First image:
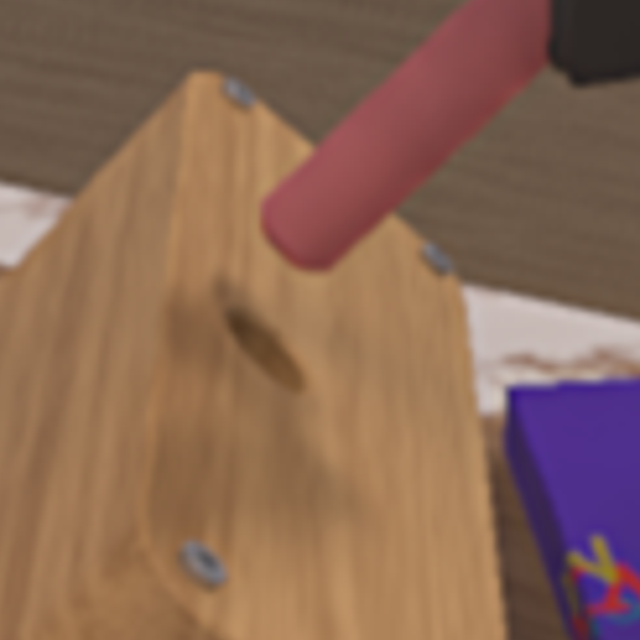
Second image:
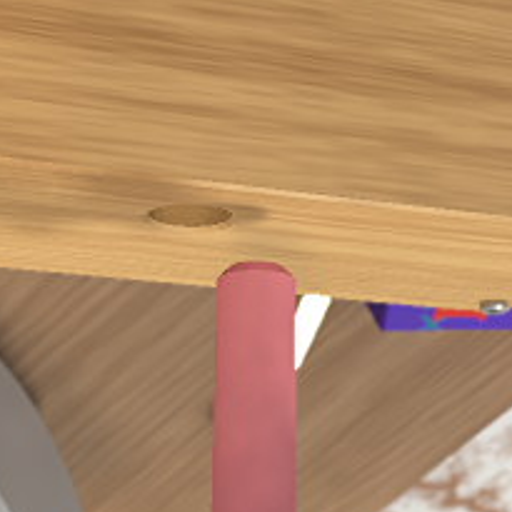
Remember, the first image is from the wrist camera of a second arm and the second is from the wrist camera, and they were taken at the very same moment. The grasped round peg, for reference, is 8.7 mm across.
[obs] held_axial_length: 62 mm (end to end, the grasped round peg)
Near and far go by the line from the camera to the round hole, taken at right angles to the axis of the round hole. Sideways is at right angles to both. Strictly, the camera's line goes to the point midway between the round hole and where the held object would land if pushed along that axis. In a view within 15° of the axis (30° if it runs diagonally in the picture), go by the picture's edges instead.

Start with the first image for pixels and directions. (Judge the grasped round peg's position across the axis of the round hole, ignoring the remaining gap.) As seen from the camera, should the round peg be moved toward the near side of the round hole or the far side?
near
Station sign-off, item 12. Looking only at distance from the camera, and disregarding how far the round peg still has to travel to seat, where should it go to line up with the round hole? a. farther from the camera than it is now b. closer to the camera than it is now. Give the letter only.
b
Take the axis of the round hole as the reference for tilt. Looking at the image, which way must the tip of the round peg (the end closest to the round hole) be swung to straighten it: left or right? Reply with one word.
right
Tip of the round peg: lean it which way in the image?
Right
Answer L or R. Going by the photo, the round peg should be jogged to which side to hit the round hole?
R
